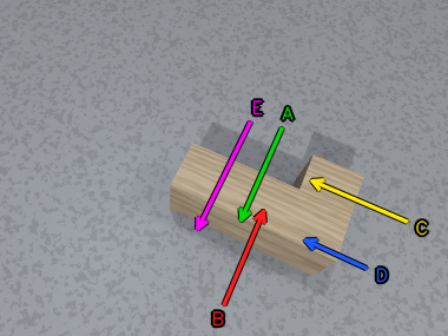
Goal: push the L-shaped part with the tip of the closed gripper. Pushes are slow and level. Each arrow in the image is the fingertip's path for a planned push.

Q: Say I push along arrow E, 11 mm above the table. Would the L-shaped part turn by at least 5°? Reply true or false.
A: true
